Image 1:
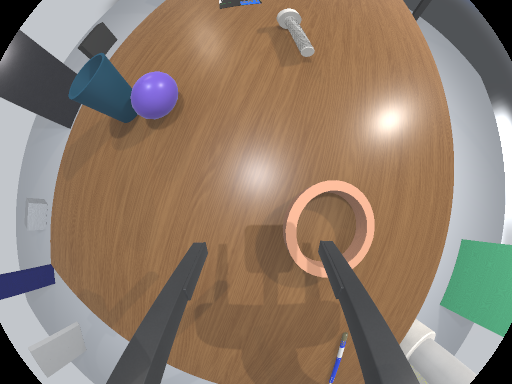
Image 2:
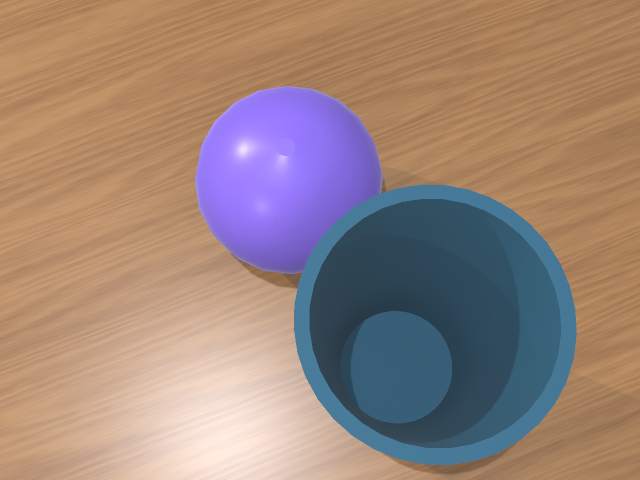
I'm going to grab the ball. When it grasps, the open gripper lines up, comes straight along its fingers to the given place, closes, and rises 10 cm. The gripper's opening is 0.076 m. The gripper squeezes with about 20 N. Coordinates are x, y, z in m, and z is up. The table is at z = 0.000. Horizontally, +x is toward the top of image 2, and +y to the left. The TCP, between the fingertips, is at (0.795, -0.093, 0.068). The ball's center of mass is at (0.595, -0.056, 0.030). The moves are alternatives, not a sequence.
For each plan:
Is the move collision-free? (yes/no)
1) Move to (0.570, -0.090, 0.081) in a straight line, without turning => no
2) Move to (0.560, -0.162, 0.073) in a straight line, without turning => yes
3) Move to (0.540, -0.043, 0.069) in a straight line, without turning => no
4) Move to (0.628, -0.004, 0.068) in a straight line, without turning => yes
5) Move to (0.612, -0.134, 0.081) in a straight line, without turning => yes
